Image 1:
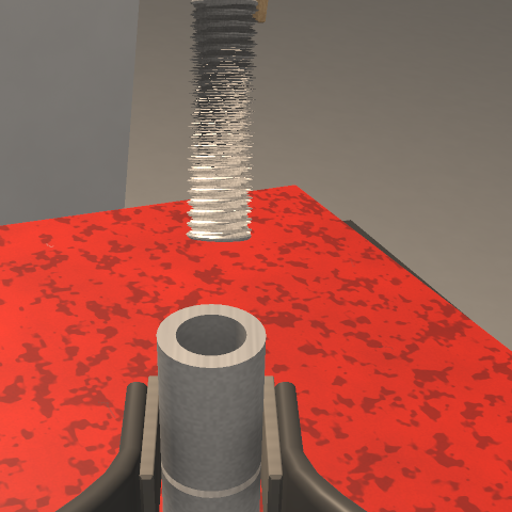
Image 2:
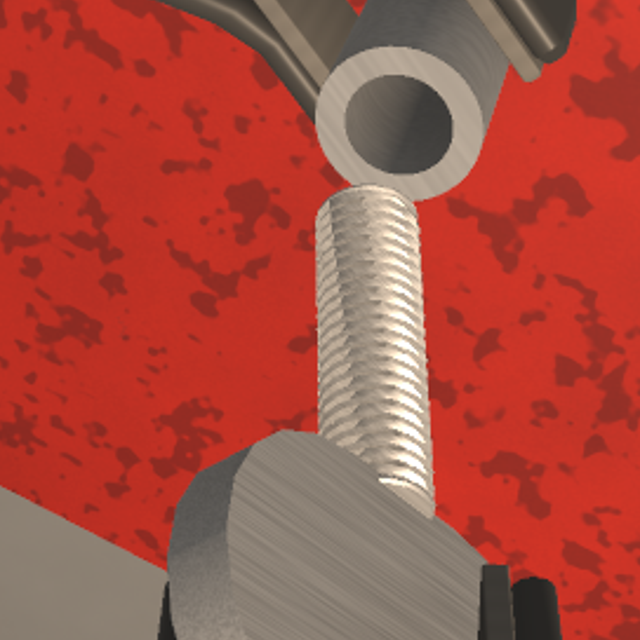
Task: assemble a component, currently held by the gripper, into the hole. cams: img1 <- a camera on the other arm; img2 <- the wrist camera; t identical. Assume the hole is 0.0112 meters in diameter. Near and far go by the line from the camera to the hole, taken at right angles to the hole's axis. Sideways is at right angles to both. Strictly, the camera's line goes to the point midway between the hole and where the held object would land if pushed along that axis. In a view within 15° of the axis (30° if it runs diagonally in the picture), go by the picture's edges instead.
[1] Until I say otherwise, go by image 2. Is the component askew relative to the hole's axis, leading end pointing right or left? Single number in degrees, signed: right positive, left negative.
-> -17
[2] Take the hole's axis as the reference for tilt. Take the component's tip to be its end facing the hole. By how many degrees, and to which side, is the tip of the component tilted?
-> 17° to the left
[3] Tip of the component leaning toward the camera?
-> Yes
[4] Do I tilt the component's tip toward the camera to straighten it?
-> No.
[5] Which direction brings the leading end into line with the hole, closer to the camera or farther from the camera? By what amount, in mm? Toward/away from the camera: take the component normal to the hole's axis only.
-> 1.8 mm closer
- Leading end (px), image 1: (218, 237)
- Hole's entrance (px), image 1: (211, 334)
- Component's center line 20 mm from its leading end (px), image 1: (222, 102)
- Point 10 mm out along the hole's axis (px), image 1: (211, 280)
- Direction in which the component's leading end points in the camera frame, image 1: [-0.02, 0.99, 0.15]
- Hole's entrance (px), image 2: (398, 125)
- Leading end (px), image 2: (367, 217)
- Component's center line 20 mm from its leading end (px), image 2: (372, 381)
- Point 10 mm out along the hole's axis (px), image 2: (380, 169)
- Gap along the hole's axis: 16.6 mm
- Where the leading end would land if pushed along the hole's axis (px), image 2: (398, 142)
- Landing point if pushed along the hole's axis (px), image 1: (218, 328)
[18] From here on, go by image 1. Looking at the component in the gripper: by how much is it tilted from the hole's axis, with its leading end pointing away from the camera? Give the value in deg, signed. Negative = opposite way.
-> -22
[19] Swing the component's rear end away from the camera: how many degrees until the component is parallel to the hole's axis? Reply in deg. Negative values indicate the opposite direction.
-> -22
